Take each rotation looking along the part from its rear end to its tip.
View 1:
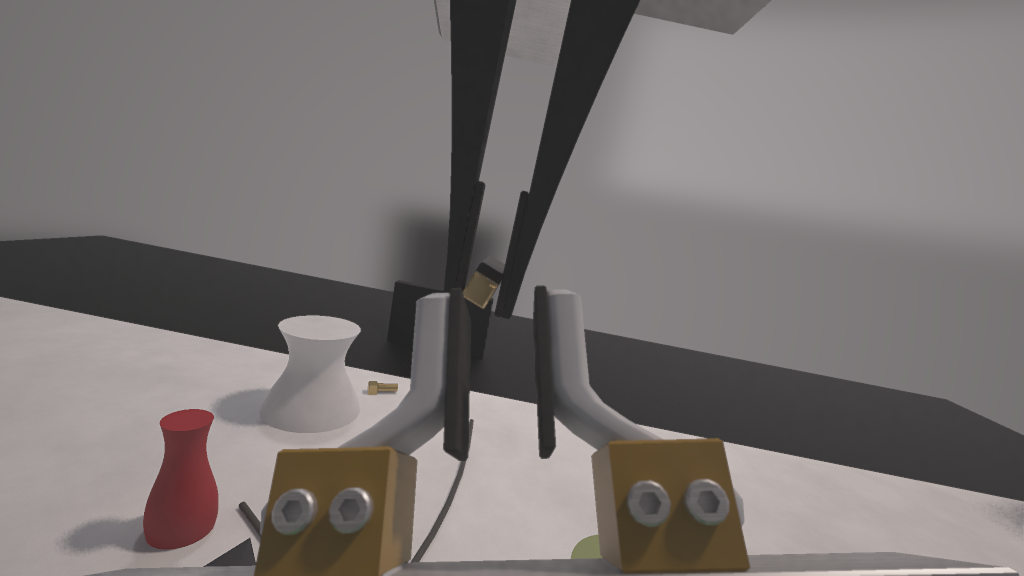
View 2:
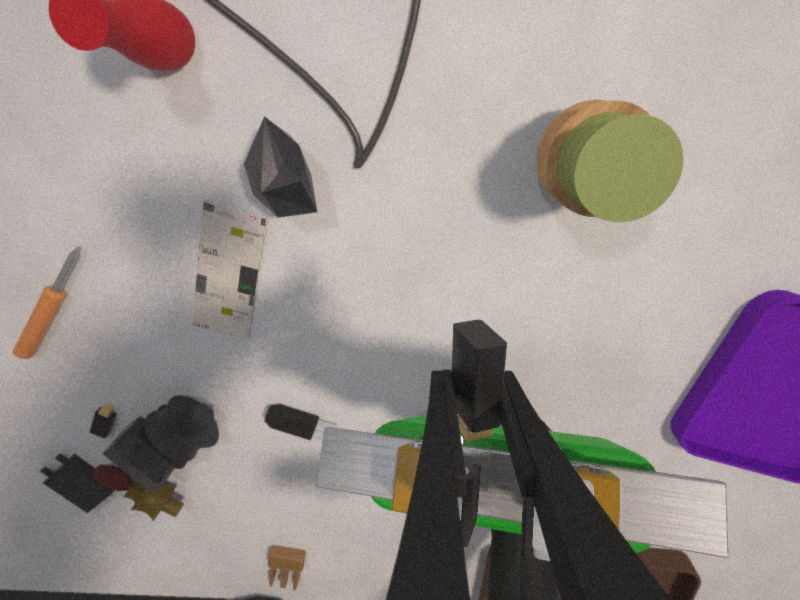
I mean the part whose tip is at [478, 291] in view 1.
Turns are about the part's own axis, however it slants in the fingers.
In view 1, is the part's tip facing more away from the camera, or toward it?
Toward
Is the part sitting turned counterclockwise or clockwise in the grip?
Counterclockwise
